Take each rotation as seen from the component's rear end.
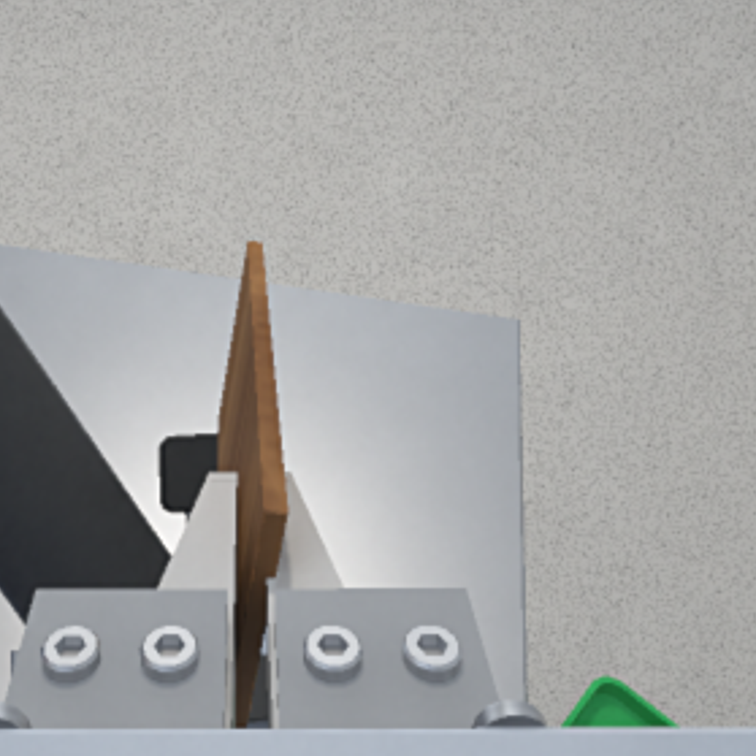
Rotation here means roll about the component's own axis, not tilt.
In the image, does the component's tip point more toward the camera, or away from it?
away
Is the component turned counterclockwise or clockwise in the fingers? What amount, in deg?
clockwise, 9 degrees
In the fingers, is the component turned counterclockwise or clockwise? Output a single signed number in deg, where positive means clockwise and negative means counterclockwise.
9
